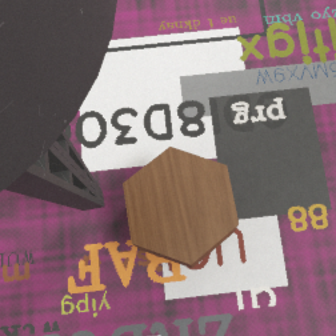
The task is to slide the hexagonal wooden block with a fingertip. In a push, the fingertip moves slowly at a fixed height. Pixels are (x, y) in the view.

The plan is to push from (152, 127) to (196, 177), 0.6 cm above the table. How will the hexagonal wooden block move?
It slides, and turns clockwise by about 20° (seen from above).
